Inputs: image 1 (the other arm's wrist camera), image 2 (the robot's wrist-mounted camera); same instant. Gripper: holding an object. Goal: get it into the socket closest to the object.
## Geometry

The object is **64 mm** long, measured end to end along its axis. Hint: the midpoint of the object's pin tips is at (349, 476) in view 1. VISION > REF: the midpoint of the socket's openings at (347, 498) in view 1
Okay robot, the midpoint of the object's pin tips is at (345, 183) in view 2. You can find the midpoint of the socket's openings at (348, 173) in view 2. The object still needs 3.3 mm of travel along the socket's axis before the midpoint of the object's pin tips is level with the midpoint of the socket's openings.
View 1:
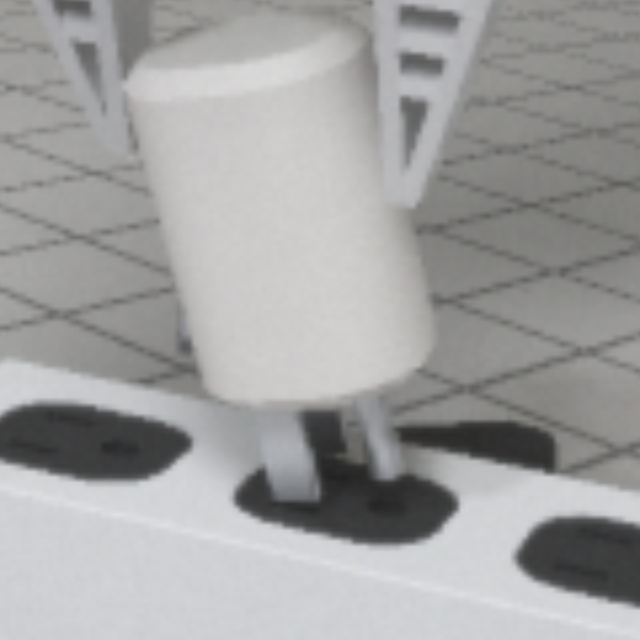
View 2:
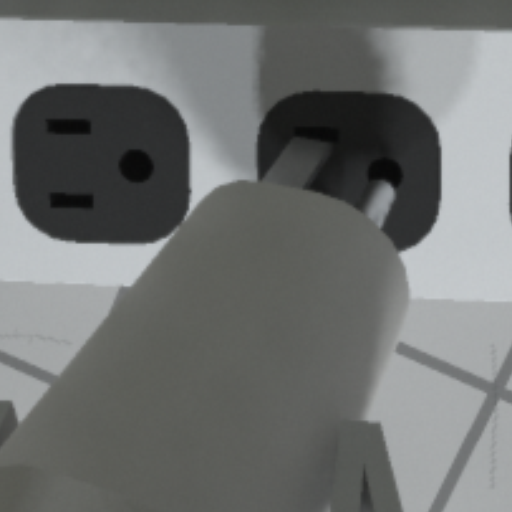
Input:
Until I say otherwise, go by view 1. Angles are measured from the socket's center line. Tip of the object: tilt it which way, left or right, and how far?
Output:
17° to the left

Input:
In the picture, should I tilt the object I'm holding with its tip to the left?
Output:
Yes

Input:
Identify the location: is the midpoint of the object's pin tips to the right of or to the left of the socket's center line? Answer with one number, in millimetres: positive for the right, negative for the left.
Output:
0.0

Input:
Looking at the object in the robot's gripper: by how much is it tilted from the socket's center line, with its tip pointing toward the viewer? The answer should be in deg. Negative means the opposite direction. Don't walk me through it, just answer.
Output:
-5

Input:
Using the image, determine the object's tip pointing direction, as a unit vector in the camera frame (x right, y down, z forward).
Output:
[0.22, 0.88, 0.42]

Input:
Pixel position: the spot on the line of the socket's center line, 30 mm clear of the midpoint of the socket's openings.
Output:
(366, 293)

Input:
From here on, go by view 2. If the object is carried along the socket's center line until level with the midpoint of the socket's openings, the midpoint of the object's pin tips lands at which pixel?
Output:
(348, 173)

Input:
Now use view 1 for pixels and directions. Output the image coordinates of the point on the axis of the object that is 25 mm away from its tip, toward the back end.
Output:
(308, 313)

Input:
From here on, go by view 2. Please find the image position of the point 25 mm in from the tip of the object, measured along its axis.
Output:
(275, 302)

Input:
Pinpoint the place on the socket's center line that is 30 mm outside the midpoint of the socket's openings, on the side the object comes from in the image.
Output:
(322, 288)

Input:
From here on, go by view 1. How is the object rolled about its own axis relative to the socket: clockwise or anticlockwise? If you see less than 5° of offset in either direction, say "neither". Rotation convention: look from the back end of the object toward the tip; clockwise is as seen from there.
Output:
neither

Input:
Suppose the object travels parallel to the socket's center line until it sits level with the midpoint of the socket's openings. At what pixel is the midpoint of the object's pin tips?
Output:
(346, 498)
